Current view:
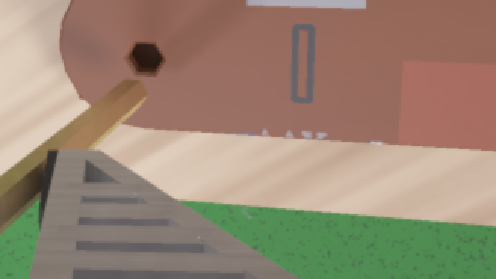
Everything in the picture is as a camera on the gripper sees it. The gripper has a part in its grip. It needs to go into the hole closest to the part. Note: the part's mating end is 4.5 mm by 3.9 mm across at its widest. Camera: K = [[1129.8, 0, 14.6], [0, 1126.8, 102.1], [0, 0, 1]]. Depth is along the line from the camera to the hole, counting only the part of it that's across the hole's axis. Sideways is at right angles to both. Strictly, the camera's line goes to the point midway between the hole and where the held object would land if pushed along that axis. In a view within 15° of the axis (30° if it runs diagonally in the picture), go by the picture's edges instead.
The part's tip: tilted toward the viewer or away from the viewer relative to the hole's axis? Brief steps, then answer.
Tip at (132, 92)
50 mm back along its center line: (27, 181)
If it were straight, that would be at (28, 274)
The difference has a component of 72.9 px toward the viewer
At about 7.84 px/mm, that's 72.9 / 7.84 = 9.3 mm
Its back end leans asin(9.3 / 50) = 11° that way, so its tip points away from the viewer
Final answer: Away
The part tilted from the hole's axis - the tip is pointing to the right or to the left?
Right
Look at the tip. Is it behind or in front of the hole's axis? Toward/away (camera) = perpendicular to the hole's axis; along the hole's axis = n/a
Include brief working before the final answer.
Tip at (132, 92), hole at (144, 59)
Gap along the axis ≈ 6.6 mm
Pushed straight in, it lands at (142, 75)
Its miss has a component of 15.6 px away from the viewer
Scale that way ≈ 6.1 px/mm
Offset = 15.6 / 6.1 = 2.6 mm
Final answer: Behind
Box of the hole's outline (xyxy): [128, 44, 161, 74]
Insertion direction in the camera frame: [0.31, -0.39, 0.86]
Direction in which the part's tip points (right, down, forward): [0.31, -0.19, 0.93]
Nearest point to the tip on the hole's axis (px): (135, 75)
